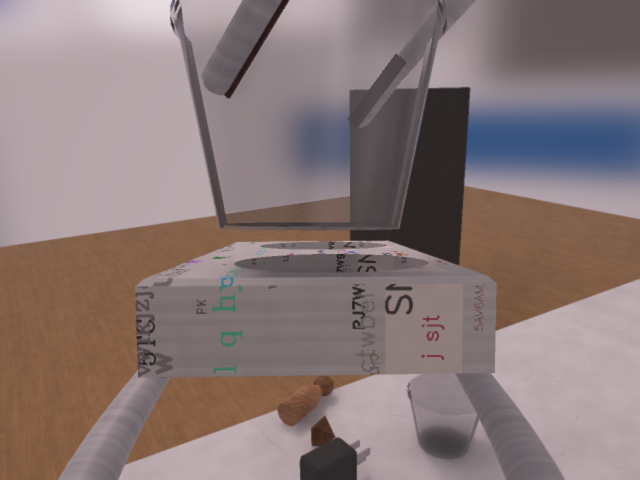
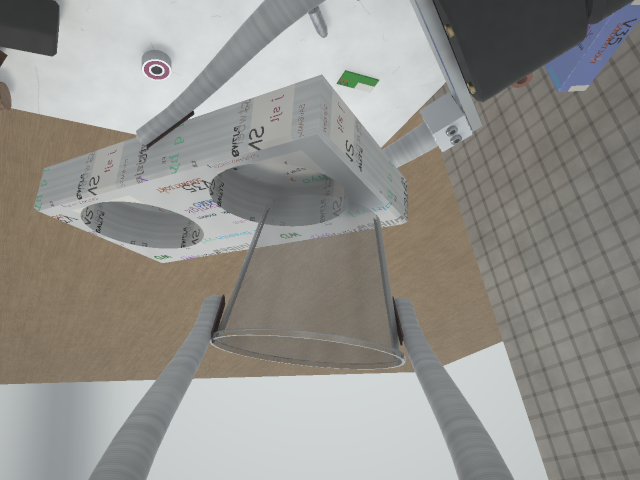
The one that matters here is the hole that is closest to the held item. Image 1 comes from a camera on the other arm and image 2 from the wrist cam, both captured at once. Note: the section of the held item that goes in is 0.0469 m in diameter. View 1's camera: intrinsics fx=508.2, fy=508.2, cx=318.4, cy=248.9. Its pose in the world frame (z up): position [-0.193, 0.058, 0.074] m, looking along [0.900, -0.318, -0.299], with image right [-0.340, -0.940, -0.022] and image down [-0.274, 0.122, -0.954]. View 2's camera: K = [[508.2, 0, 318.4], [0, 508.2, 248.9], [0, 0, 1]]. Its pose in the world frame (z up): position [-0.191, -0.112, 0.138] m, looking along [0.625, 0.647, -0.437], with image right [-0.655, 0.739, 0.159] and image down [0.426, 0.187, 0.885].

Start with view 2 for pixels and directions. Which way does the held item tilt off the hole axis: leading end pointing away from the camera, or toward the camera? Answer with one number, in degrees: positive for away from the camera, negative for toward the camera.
-1.1
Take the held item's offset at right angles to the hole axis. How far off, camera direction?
4 mm too close to the camera.
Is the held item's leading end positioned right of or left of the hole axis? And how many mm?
Right, 18 mm
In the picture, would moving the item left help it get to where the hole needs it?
Yes
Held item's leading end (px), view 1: (309, 228)
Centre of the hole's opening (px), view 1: (330, 261)
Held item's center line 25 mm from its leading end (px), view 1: (309, 133)
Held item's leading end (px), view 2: (321, 221)
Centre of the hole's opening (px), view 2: (279, 198)
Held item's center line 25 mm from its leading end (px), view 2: (315, 281)
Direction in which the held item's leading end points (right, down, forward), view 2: [0.10, -0.94, 0.34]
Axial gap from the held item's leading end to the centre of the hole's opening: 10 mm
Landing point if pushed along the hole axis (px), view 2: (322, 197)
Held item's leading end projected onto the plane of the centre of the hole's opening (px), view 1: (309, 267)
